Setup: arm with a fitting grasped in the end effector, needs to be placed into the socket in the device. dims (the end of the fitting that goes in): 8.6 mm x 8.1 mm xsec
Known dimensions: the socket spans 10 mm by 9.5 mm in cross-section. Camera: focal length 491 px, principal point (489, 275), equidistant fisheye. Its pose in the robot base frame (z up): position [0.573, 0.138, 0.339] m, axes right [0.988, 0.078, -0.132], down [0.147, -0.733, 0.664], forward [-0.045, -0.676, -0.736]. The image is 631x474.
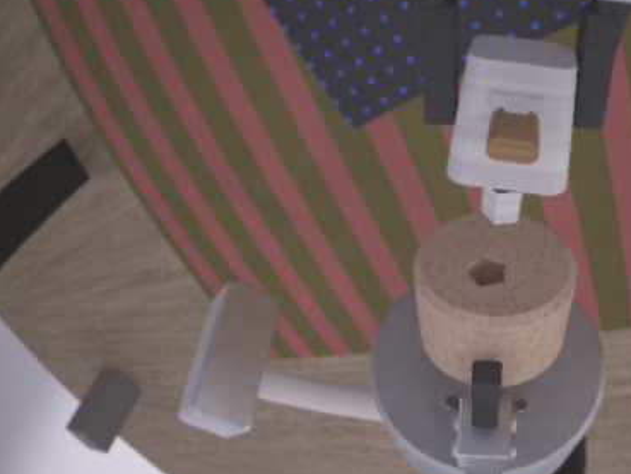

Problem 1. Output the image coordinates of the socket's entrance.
(487, 270)
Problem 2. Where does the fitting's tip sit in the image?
(501, 213)
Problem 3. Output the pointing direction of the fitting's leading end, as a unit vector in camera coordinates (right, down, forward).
[-0.09, 0.70, 0.71]
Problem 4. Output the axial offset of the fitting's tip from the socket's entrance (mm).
17.5 mm
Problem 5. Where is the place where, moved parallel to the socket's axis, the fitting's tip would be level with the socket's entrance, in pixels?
(498, 270)
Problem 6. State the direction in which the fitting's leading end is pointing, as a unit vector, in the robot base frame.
[-0.02, -1.00, -0.04]
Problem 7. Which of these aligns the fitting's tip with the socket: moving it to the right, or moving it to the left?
left
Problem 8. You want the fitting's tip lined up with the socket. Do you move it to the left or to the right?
left
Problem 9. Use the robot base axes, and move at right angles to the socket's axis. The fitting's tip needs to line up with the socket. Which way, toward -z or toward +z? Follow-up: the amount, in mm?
+z, 0.7 mm
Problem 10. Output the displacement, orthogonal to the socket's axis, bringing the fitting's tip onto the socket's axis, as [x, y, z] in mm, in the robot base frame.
[-2.5, -0.1, 0.7]
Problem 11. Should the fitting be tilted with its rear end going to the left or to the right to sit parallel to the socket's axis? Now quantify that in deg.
left, 4°
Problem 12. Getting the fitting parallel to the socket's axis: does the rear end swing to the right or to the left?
left
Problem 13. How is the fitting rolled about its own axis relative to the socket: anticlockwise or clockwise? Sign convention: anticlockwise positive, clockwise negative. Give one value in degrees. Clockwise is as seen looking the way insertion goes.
-3
